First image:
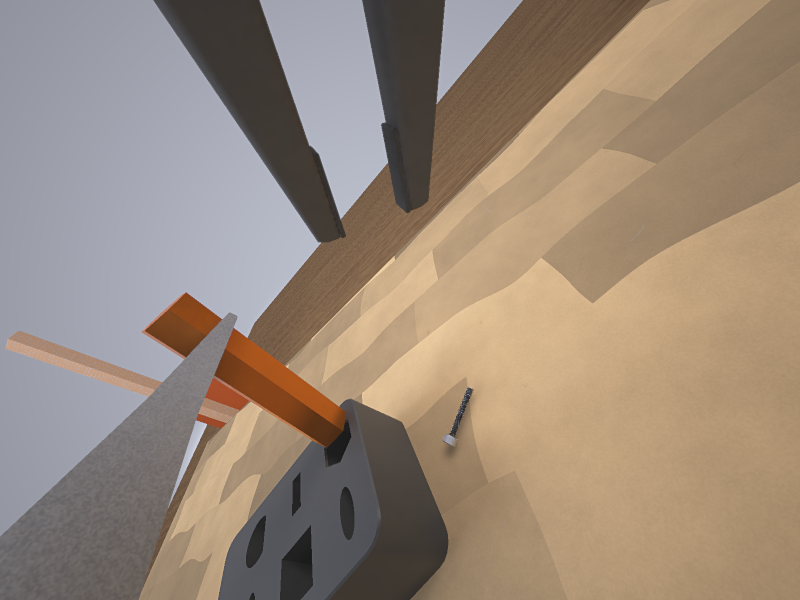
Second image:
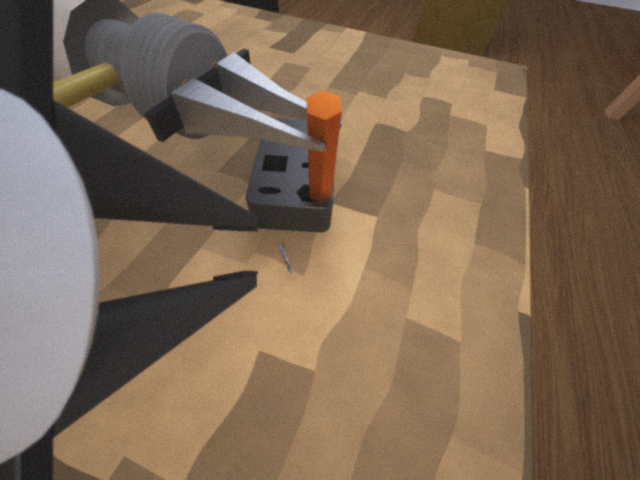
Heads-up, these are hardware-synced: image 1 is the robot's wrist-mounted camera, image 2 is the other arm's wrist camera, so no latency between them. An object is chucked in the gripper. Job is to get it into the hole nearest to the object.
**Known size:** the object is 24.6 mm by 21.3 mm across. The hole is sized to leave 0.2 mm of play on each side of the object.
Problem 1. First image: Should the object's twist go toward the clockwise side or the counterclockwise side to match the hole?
counterclockwise
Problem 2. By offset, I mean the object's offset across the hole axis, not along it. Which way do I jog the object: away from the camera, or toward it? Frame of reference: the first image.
toward
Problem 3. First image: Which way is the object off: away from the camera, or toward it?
away
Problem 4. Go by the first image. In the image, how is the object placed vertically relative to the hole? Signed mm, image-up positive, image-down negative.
+6 mm
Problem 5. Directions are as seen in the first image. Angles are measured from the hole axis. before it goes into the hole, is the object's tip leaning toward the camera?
no
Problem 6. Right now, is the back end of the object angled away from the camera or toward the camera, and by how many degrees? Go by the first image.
Toward the camera, 7.8 degrees
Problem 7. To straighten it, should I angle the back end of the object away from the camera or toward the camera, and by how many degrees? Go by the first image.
Away from the camera, 7.8 degrees
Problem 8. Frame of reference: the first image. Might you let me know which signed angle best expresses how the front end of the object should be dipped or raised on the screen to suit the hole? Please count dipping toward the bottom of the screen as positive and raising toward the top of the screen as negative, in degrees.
-9.9°
